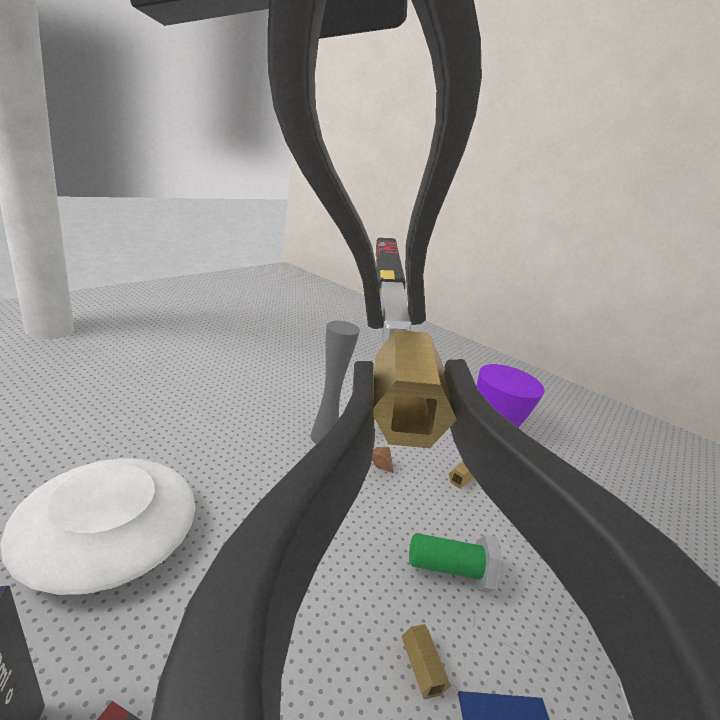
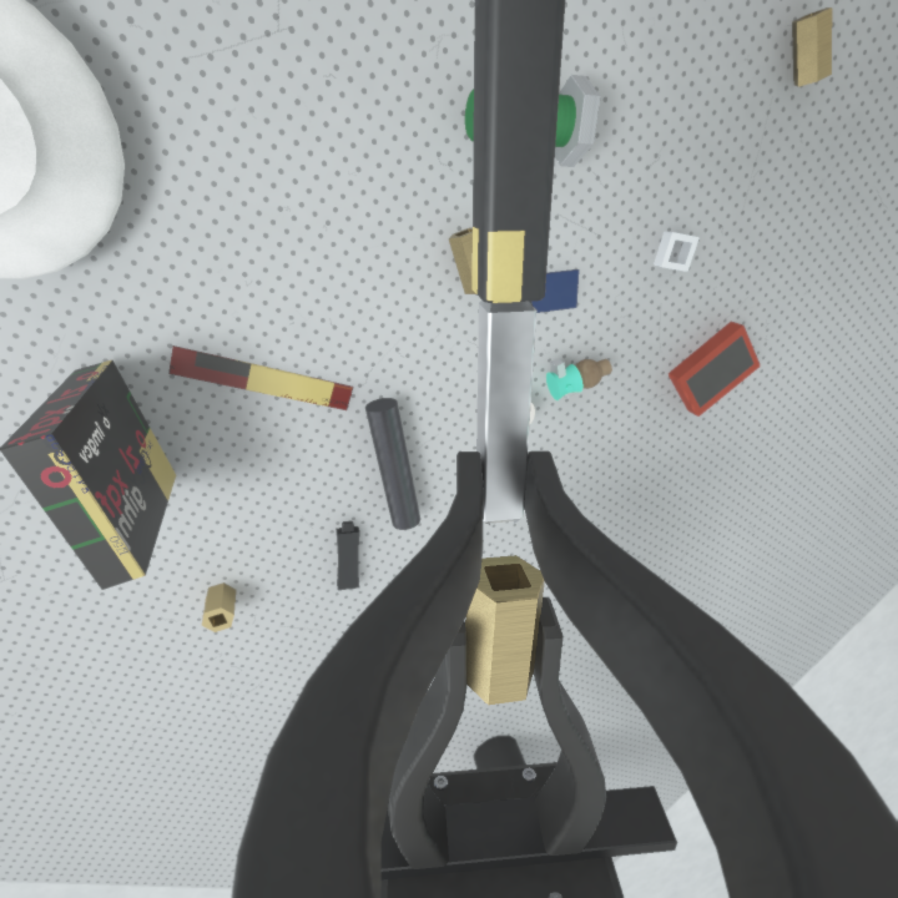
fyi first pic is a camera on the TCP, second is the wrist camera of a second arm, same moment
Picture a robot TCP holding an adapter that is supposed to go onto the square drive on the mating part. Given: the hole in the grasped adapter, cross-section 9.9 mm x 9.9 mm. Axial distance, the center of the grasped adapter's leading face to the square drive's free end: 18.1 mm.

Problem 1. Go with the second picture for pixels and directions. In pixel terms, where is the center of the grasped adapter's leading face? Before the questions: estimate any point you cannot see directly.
(507, 576)

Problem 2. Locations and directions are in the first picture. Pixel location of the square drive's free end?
(397, 336)

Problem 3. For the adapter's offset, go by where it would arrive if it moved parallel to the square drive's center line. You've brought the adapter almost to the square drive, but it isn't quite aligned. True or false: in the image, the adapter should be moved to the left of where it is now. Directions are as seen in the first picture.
True

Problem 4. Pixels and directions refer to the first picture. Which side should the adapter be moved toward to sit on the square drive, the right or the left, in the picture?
left

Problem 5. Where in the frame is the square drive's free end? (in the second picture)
(498, 515)

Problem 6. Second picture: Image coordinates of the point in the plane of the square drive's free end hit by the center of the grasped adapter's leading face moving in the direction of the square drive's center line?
(510, 516)

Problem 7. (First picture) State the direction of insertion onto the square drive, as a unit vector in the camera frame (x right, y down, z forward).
[0.03, -0.45, 0.89]

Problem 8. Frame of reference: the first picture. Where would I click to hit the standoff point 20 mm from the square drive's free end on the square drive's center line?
(400, 362)

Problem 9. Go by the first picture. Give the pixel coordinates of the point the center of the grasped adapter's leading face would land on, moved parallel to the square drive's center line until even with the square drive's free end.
(404, 334)

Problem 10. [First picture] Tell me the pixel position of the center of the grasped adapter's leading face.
(408, 357)

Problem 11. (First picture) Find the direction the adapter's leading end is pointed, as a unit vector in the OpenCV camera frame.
[0.07, -0.41, 0.91]

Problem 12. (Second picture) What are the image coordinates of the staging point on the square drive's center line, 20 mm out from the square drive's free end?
(496, 581)

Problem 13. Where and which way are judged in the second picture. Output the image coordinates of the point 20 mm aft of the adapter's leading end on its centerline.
(501, 637)

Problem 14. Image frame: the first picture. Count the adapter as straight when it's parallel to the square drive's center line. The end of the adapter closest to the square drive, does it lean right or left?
It leans right.

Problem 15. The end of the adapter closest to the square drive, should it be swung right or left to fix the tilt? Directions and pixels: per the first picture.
It should be swung left.

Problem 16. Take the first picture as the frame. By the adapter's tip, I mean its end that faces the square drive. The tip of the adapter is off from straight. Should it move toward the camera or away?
toward

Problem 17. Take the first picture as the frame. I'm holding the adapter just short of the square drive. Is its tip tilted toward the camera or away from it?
Away from the camera.
